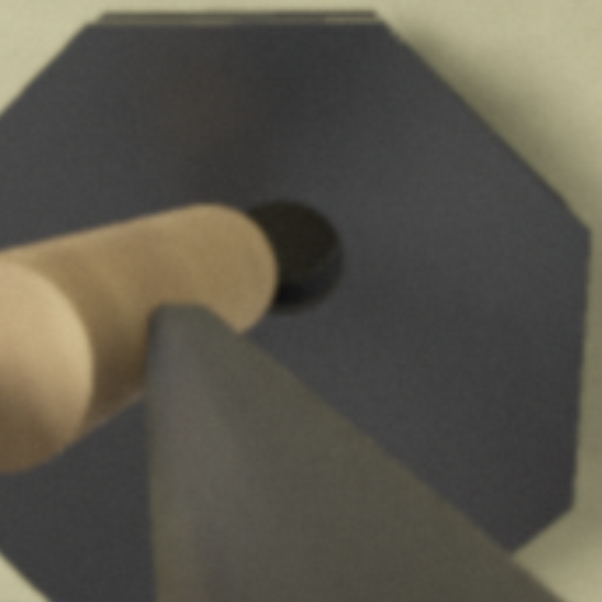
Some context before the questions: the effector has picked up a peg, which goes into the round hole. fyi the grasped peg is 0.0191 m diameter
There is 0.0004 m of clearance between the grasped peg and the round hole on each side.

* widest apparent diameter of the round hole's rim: 121 px
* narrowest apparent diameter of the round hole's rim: 114 px

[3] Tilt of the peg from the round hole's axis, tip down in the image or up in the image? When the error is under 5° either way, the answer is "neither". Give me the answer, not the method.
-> down
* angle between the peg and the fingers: 26°
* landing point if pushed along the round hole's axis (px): x=221, y=220

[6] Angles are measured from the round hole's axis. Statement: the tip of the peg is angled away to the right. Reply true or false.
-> true

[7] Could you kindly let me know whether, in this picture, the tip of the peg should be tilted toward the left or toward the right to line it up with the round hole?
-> The tip should be tilted toward the left.

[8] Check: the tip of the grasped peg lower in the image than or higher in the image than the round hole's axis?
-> higher

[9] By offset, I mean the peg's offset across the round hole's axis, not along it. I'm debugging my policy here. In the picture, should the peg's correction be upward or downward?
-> Downward
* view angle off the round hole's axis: 15°
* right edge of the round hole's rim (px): x=344, y=261
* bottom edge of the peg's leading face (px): x=204, y=337
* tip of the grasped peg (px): x=208, y=272
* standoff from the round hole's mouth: 31.7 mm
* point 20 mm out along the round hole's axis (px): x=281, y=292
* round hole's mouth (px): x=283, y=258
